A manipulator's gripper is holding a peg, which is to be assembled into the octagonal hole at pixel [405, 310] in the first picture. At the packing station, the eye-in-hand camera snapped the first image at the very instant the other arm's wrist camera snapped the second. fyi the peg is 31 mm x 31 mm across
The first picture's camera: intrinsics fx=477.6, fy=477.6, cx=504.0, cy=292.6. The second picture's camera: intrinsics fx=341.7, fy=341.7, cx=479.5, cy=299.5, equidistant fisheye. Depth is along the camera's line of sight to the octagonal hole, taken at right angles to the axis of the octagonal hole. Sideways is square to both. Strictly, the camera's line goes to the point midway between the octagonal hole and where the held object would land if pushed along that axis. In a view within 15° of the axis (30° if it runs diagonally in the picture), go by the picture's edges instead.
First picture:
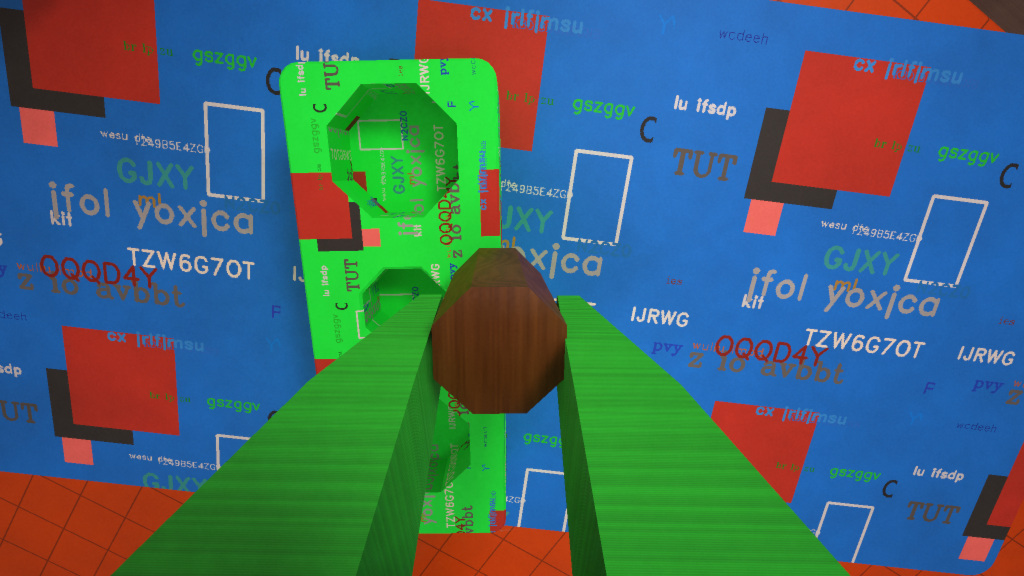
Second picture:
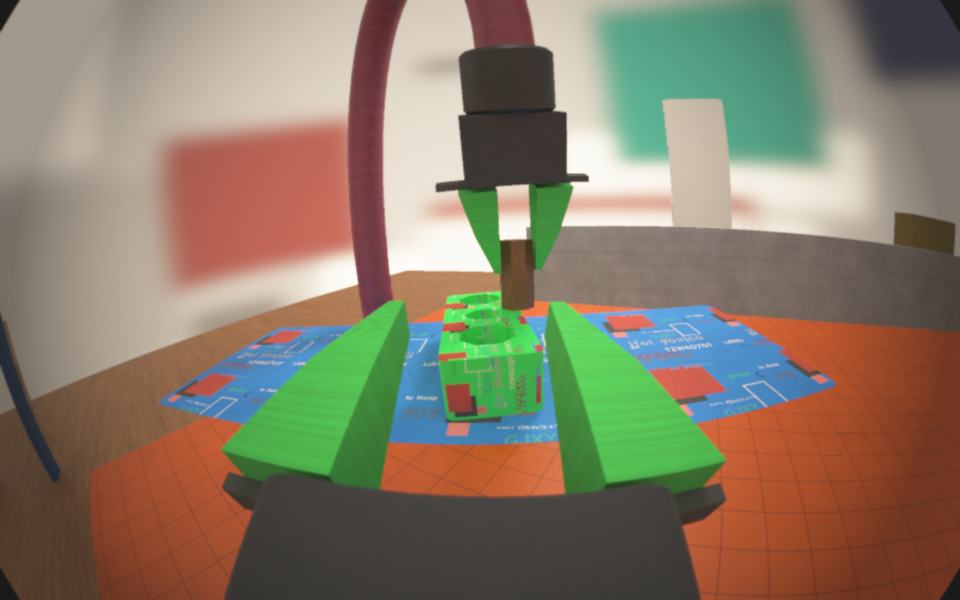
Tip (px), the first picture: [497, 290]
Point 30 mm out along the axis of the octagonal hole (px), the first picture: [385, 338]
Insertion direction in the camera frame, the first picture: [0.01, -0.25, 0.97]
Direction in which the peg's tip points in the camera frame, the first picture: [-0.02, -0.23, 0.97]
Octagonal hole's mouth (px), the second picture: [482, 313]
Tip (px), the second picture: [517, 306]
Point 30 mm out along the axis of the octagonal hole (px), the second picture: [480, 282]
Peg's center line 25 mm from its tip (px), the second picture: [516, 280]
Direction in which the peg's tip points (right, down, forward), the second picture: [0.05, 0.97, 0.22]
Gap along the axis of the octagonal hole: 1.7 mm
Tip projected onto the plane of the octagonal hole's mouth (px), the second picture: [517, 308]
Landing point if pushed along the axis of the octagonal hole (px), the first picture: [497, 289]
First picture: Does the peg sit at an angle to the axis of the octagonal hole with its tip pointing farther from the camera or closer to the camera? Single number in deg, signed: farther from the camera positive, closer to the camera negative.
2.1
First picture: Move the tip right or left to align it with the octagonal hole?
Left
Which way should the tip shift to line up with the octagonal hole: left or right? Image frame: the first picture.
Left
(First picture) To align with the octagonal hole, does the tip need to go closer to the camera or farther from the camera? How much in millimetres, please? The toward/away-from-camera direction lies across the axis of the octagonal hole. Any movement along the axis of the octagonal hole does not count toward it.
21.4 mm farther
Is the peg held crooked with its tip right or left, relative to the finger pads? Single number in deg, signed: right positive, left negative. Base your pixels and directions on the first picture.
-2.4
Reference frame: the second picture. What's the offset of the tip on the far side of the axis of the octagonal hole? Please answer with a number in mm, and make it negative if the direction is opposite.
10.9
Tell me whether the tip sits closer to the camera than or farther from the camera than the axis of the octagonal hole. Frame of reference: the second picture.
Farther
